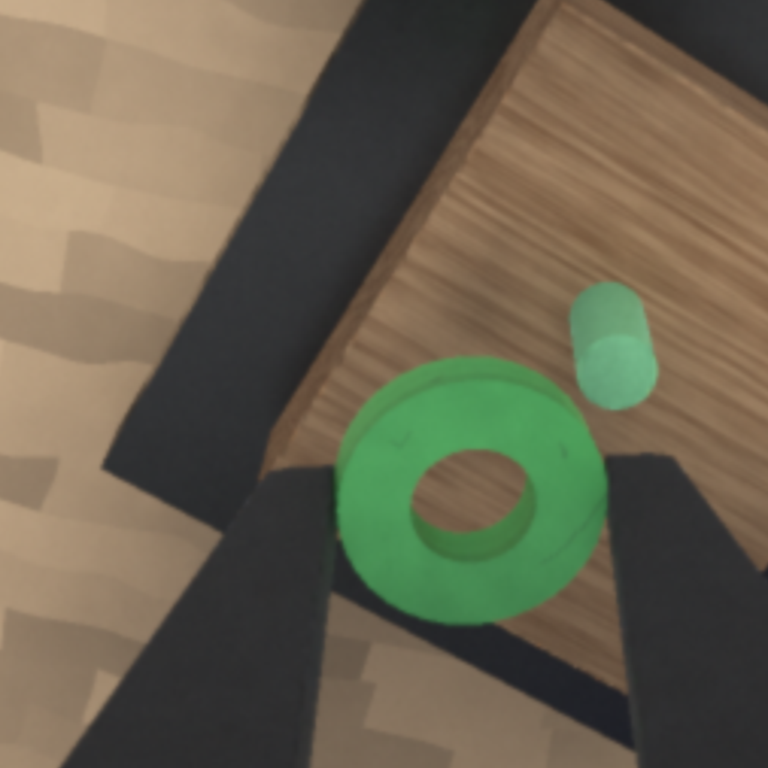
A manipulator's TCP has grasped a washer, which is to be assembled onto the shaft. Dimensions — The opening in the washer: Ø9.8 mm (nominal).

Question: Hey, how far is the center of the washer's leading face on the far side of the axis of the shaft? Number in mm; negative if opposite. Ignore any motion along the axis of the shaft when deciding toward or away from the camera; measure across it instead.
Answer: -15.3
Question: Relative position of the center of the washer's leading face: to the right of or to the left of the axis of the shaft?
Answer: left
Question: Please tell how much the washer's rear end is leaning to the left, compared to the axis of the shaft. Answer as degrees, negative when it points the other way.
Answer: -7.1
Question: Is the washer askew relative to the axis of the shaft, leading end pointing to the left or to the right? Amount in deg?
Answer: 7.1° left
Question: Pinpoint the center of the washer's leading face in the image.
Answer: x=465, y=477
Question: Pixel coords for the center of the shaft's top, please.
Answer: x=617, y=374
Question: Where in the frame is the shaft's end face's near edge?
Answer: x=614, y=341
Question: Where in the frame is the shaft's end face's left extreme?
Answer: x=582, y=378
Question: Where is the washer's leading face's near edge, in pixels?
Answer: x=450, y=356
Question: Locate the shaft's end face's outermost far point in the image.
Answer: x=620, y=406
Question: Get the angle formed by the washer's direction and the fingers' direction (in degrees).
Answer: 8.8
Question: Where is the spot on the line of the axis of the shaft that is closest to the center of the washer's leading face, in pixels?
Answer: x=664, y=625
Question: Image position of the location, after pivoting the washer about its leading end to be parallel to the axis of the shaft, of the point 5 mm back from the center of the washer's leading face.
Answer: x=465, y=506
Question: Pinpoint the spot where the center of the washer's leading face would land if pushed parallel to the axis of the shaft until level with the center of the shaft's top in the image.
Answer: x=468, y=257
